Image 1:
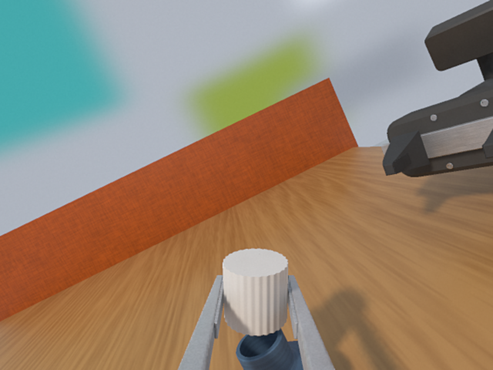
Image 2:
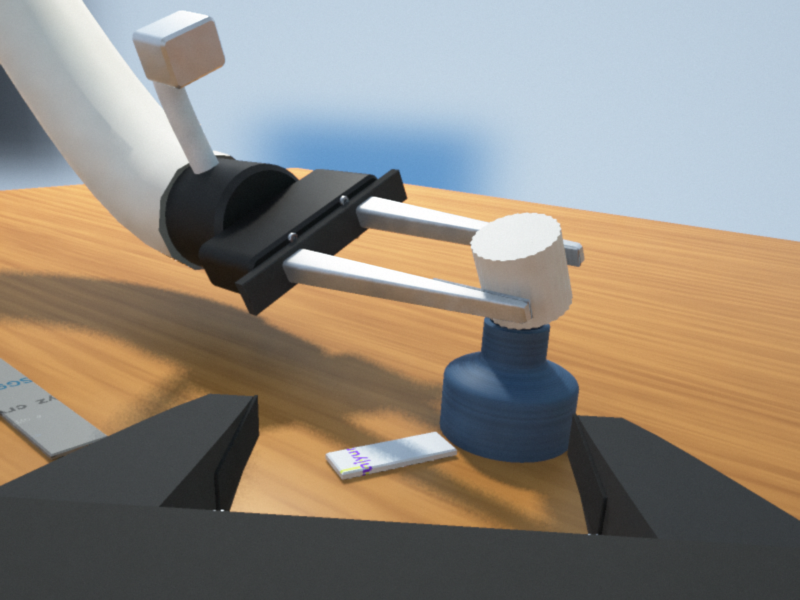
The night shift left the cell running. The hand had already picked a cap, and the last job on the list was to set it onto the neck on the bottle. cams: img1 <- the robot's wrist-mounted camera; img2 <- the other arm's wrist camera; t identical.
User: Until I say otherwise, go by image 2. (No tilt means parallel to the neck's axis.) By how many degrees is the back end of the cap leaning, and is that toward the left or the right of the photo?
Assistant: 15°, toward the left.
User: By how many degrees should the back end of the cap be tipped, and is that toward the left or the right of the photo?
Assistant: 15°, toward the right.
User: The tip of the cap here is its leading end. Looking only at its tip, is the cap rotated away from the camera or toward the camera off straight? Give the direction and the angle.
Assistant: Away from the camera, 20°
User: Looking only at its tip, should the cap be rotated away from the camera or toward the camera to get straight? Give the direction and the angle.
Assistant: Toward the camera, 20°
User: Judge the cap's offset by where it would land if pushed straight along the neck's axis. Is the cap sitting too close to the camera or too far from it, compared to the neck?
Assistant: Too close
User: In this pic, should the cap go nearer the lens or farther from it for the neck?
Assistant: Farther
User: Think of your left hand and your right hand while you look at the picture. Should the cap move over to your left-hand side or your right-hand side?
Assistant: It should move over to the left-hand side.
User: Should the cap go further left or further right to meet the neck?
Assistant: left
